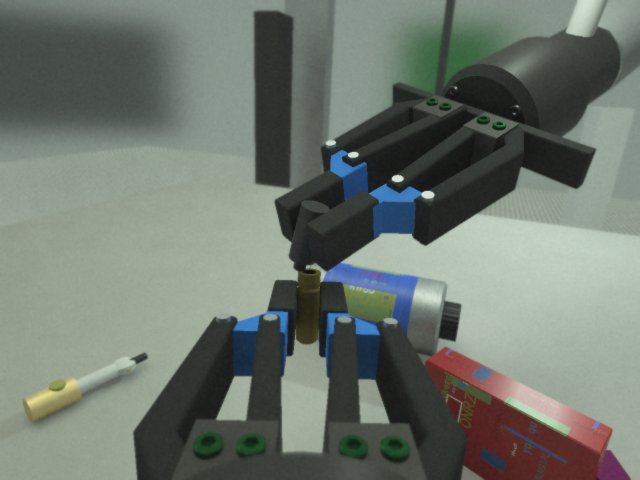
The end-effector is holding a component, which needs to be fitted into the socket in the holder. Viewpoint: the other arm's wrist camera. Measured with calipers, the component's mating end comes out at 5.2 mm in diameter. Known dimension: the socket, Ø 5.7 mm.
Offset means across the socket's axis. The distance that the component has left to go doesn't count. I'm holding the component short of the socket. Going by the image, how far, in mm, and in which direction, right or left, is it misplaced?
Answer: 4 mm, left

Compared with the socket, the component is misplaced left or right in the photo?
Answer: Left

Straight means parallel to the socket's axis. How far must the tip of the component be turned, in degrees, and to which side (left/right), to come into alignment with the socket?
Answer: 11.4 degrees, right

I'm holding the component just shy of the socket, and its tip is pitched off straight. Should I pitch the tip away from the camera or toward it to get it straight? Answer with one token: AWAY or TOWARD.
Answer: TOWARD
